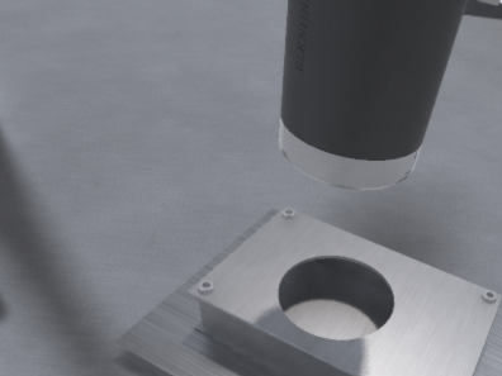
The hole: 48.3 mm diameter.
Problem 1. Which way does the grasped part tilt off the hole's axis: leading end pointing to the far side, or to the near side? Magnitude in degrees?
0 degrees
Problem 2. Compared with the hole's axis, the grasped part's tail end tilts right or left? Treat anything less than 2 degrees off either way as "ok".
Right
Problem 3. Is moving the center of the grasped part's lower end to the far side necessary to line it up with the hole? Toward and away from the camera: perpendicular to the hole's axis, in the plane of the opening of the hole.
Yes
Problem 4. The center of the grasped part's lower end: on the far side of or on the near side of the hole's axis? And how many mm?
Near side, 3.0 mm
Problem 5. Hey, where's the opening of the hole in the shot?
(336, 293)
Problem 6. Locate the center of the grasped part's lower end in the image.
(346, 155)
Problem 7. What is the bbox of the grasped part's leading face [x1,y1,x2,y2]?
[285, 125, 406, 190]
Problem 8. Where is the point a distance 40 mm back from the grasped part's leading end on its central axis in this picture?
(375, 1)
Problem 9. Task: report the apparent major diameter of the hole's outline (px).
117 px
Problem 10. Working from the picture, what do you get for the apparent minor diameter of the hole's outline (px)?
83 px
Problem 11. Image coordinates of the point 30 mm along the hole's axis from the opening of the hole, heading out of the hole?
(345, 236)
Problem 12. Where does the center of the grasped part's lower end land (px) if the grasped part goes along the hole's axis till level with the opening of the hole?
(328, 298)
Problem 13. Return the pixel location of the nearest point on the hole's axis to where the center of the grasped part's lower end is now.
(358, 151)
